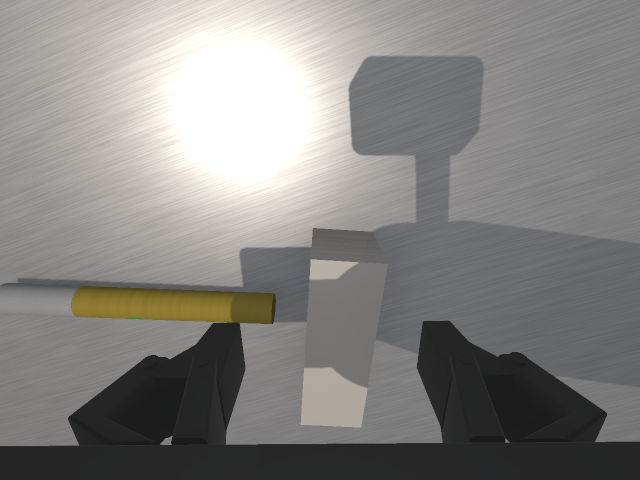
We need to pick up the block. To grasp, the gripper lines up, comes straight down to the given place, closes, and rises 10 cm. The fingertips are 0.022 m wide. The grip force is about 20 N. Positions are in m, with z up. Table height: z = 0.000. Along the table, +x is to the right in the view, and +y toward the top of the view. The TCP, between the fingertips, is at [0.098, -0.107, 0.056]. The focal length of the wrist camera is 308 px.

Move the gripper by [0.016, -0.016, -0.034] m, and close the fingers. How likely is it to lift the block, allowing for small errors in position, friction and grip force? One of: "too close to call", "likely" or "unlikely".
likely

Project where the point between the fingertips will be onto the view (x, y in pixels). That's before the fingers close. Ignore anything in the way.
[362, 325]

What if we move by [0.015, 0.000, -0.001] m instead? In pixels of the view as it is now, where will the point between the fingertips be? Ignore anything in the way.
[371, 344]

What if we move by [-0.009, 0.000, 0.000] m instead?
[306, 347]

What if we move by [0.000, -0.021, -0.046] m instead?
[327, 319]

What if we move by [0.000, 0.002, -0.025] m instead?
[329, 303]
